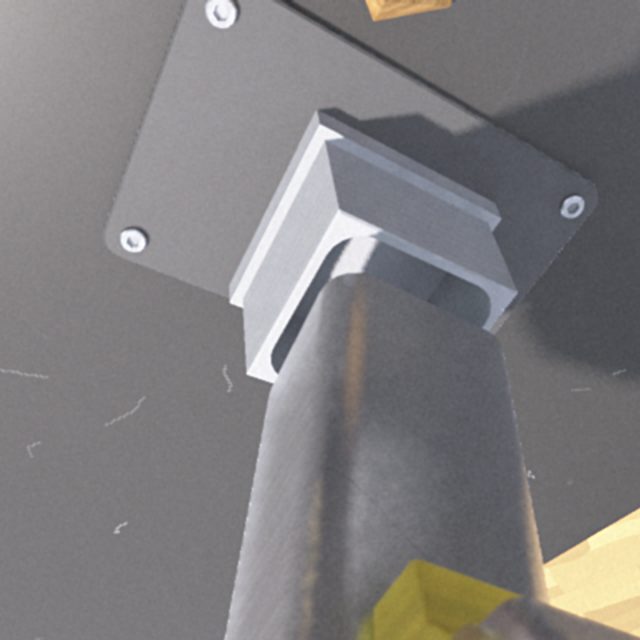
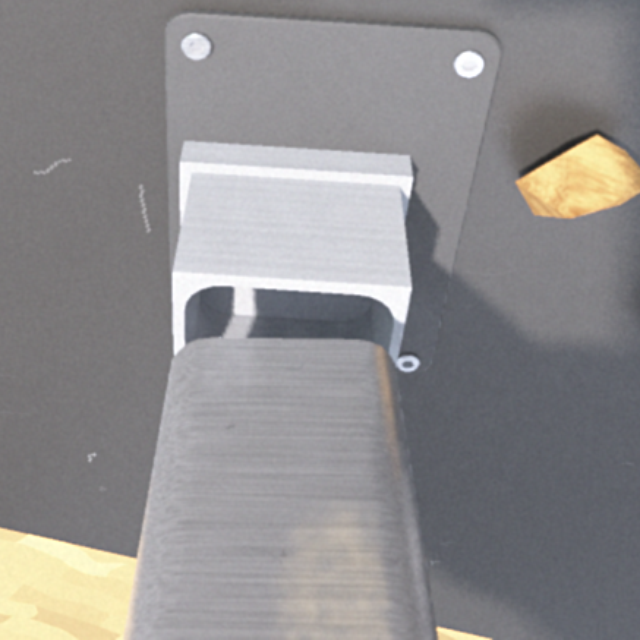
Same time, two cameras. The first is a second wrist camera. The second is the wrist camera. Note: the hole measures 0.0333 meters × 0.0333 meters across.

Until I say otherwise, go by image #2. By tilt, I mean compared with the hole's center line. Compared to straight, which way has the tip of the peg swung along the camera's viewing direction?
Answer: Away from the camera

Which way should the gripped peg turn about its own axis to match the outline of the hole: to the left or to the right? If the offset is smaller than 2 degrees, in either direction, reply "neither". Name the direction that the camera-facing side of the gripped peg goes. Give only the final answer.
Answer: Right

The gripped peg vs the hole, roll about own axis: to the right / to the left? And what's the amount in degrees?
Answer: Left, 3 degrees

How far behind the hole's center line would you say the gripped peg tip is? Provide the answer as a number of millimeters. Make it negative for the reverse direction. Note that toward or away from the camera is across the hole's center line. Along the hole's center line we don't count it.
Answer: -1

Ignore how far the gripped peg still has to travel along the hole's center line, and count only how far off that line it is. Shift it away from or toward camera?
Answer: Away
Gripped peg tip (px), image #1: (383, 380)
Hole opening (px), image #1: (380, 335)
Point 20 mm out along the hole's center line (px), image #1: (397, 409)
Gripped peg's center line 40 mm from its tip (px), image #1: (382, 550)
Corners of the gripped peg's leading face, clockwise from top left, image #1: (336, 259), (518, 345), (421, 477), (258, 413)
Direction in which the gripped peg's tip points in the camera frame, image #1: [0.00, -0.69, 0.72]
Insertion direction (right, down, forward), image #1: [-0.15, -0.76, 0.64]
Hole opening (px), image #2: (285, 359)
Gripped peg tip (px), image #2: (282, 426)
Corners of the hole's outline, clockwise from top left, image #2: (183, 282), (399, 296), (374, 427), (185, 415)
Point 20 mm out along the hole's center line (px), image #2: (280, 473)
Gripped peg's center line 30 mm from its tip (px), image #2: (281, 617)
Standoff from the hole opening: 13 mm
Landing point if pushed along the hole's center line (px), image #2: (285, 354)
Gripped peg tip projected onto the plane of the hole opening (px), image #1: (373, 332)
